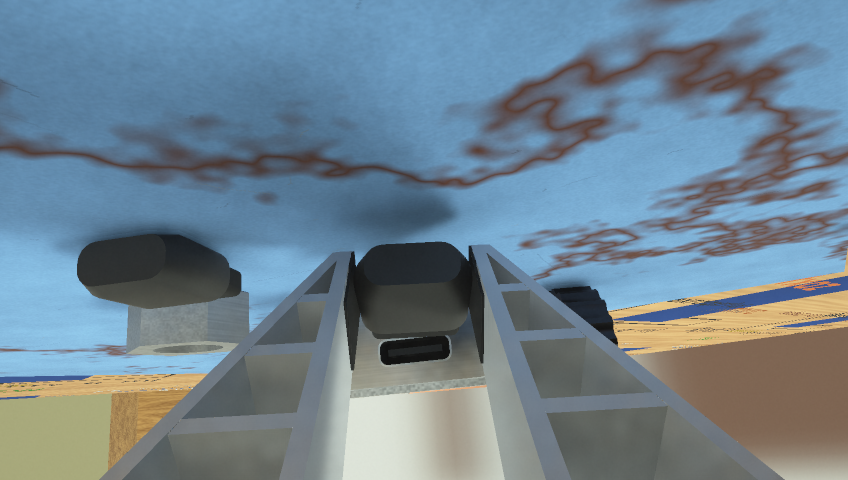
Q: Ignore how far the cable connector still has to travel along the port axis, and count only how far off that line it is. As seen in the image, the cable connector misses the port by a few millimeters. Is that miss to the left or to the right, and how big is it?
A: To the right, 7.4 mm

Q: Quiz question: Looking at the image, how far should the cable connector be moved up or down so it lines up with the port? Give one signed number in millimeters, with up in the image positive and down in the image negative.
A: -3.5 mm

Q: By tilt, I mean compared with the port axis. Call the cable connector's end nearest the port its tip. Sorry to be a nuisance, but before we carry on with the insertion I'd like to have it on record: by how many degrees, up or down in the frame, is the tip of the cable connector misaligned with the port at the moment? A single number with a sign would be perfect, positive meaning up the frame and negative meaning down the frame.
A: -16°

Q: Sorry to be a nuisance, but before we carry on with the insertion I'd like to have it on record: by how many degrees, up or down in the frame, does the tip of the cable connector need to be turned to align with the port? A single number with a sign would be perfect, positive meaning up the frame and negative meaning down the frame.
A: +16°

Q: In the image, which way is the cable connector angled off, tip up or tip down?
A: Tip down

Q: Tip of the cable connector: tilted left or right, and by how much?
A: Left by 9°

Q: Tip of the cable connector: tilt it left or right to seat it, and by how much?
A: Right by 9°
